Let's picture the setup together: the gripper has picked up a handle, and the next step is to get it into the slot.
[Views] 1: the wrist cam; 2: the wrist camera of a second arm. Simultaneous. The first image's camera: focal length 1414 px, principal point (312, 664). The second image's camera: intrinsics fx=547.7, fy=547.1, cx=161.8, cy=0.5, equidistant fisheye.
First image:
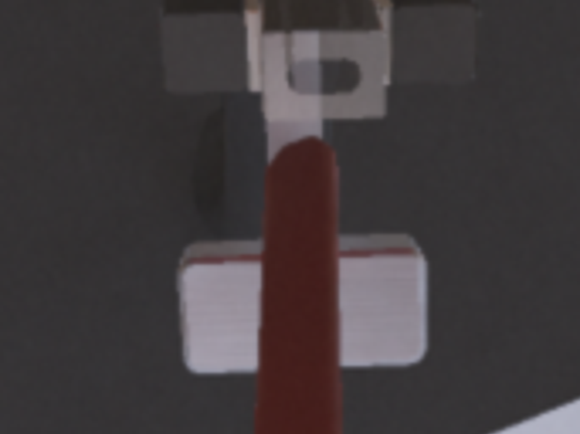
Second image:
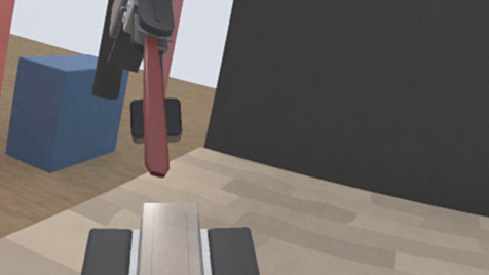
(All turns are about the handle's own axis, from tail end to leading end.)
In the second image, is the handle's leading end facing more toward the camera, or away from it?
Toward
